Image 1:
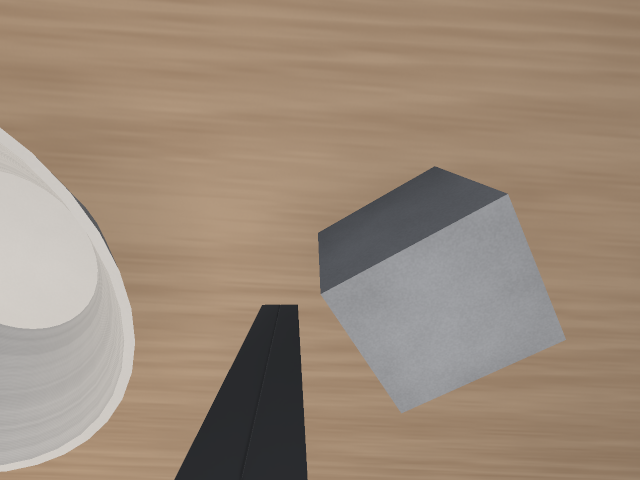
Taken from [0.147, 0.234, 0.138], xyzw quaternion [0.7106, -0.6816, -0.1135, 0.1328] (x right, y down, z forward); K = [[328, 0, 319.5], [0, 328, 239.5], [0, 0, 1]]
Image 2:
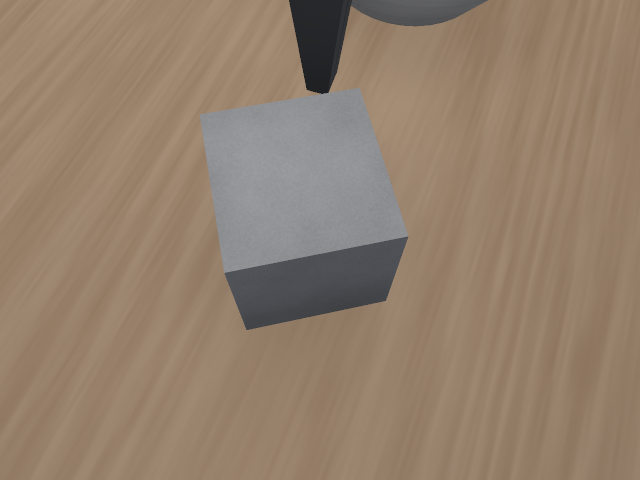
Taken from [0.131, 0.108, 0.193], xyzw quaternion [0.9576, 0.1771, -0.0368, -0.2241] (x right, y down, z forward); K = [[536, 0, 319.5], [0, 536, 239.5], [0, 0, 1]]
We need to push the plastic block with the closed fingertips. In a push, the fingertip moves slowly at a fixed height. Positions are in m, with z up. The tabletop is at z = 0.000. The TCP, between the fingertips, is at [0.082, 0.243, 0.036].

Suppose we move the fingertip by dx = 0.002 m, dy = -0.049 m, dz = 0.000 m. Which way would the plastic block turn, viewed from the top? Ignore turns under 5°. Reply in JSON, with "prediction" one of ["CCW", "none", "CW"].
{"prediction": "CCW"}
